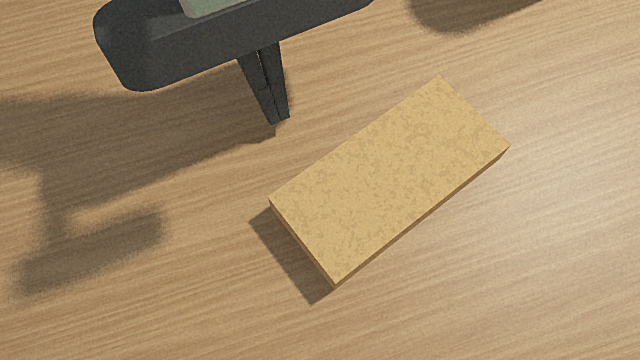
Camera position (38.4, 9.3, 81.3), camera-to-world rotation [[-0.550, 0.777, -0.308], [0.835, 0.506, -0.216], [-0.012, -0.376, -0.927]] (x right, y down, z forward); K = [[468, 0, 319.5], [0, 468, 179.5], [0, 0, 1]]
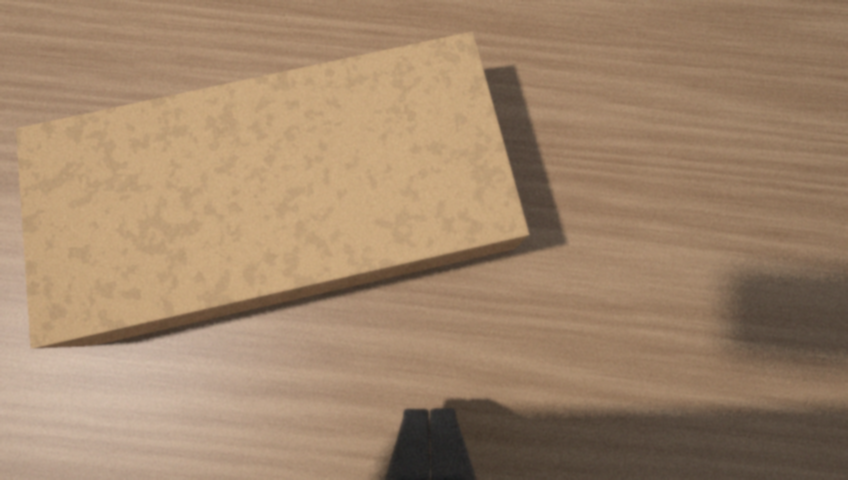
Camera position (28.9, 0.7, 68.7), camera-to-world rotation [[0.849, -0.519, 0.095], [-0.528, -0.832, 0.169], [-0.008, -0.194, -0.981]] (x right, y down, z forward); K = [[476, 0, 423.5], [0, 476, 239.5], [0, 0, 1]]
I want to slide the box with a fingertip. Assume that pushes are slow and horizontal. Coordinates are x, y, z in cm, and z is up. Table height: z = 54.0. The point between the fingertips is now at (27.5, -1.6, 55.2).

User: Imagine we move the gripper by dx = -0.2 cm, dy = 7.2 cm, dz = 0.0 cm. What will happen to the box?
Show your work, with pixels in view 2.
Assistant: The push goes from (429, 436) to (293, 220).
In view 2, it goes mostly up.
The center of mass is at (277, 191).
The push's line passes through the center of mass.
Pushing up, through the center of mass, slides it with almost no turn.
Answer: It slides along with almost no turn.

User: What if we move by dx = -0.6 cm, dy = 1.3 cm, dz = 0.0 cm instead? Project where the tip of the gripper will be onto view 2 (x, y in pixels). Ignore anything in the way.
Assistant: (384, 408)
